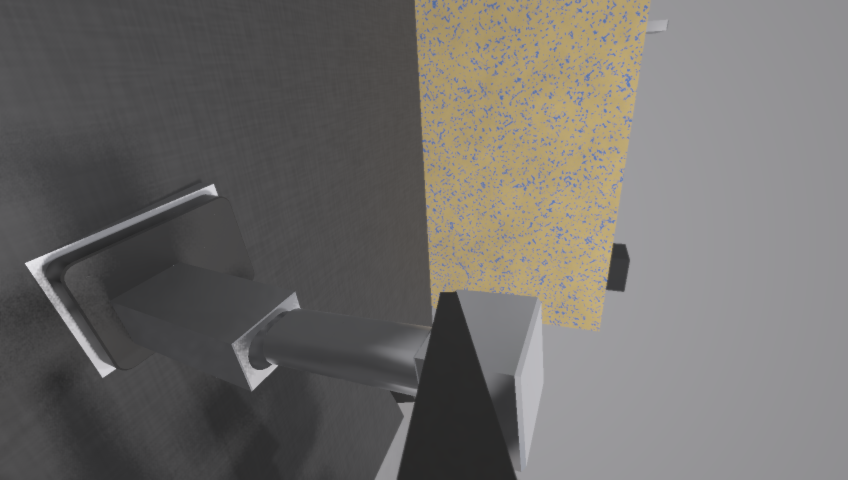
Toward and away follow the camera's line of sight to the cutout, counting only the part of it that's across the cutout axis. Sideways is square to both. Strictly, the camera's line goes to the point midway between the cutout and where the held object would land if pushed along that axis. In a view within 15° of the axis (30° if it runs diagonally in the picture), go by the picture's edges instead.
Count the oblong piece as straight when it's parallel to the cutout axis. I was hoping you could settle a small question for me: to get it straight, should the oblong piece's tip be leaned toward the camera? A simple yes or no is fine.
Yes

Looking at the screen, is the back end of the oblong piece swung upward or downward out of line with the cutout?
upward

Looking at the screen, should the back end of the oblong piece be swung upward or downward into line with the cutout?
downward

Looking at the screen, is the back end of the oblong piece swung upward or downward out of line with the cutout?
upward

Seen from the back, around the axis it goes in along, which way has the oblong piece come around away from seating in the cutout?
Clockwise

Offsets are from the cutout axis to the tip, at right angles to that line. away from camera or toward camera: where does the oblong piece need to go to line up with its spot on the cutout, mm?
away from camera, 3 mm

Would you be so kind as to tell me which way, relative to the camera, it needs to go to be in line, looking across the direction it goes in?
Away from the camera

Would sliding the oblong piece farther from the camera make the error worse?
No

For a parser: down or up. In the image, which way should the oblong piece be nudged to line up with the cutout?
down
